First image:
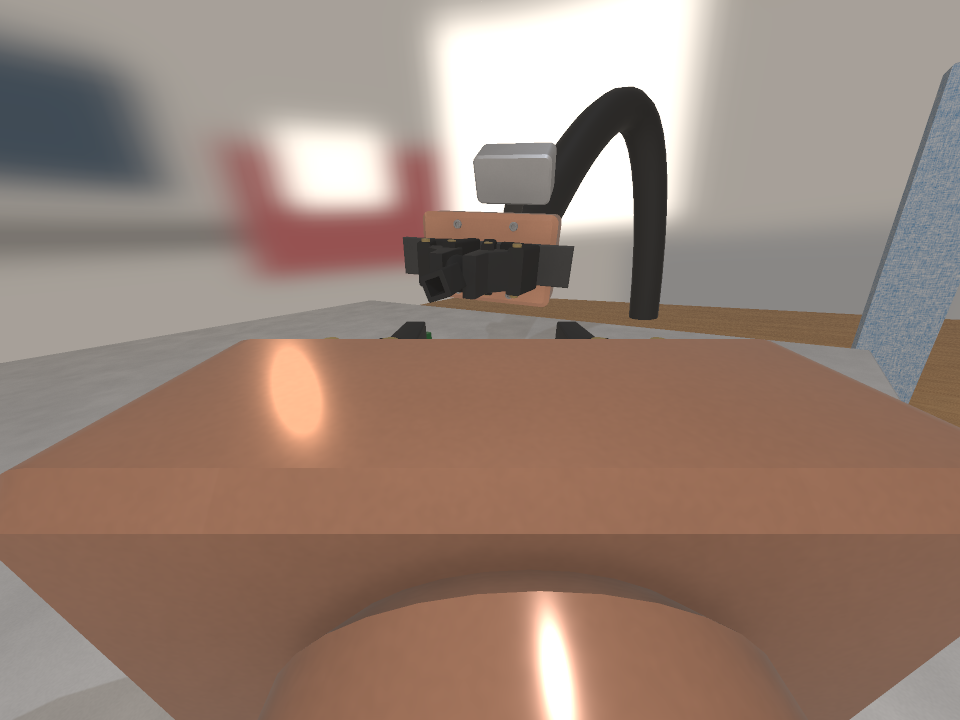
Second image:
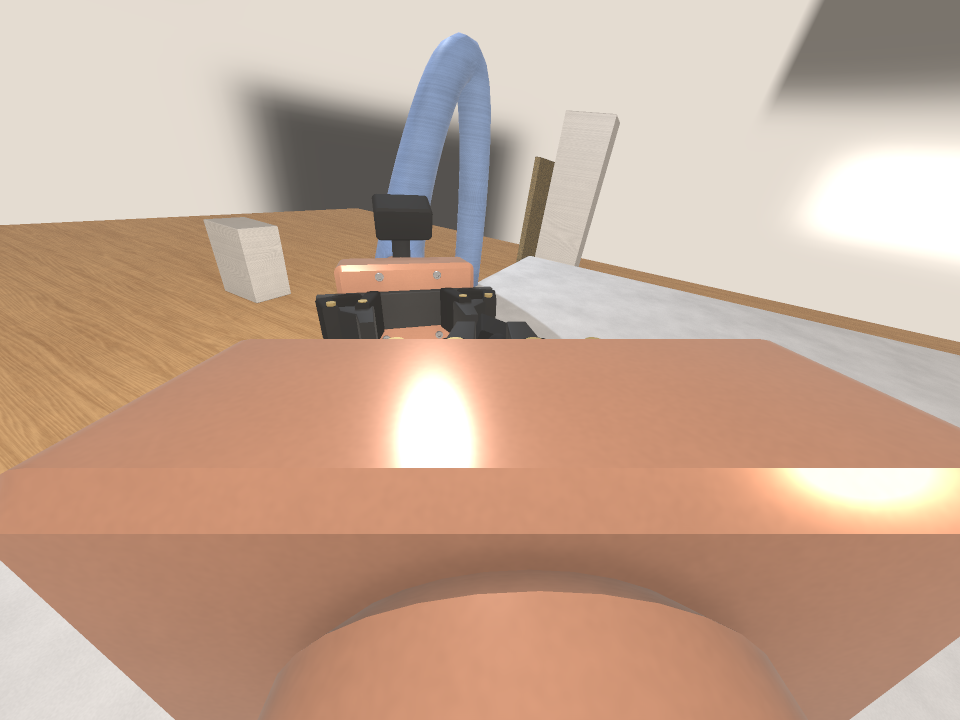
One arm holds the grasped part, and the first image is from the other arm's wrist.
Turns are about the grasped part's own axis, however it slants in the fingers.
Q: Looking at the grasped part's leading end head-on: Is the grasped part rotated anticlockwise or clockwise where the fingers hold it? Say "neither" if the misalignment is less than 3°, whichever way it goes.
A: Anticlockwise
